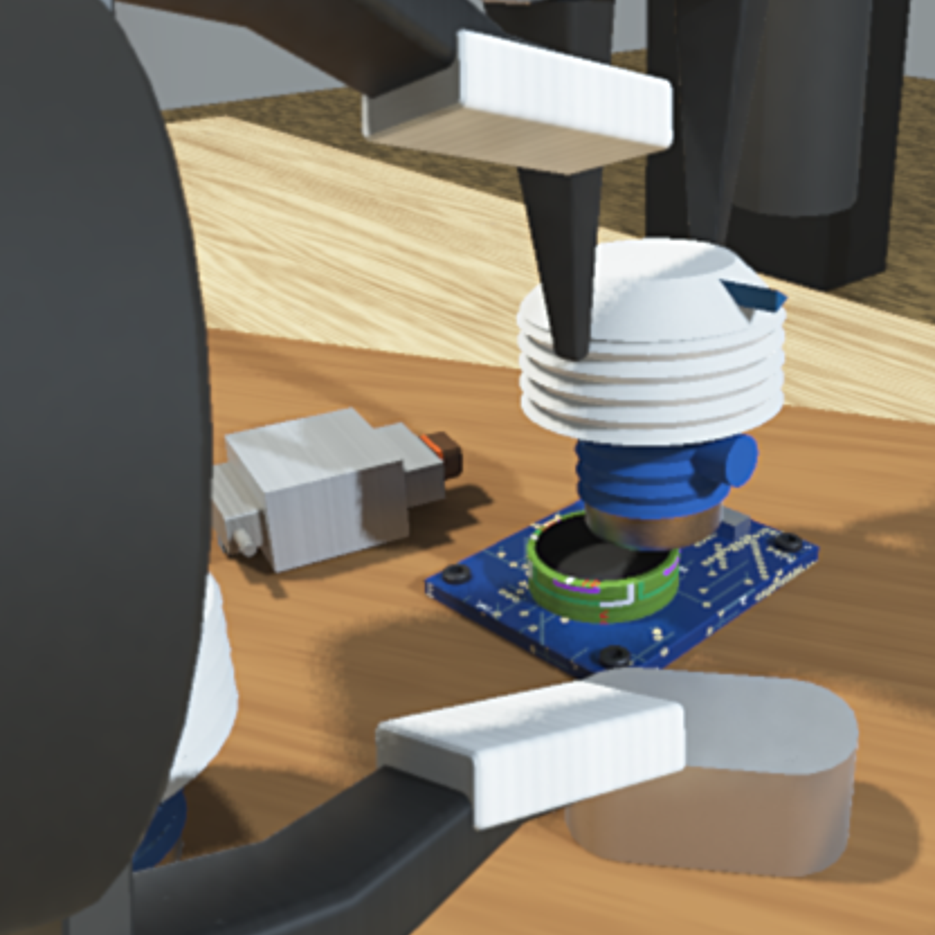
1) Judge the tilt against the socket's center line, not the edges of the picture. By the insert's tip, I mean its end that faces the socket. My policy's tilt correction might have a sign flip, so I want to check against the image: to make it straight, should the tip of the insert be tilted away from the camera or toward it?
The tip should be tilted away from the camera.
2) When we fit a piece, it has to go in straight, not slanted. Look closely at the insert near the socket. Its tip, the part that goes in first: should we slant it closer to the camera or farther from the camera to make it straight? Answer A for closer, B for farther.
B
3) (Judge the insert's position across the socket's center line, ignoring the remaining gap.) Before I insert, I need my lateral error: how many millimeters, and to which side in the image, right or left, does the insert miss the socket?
11.7 mm, right
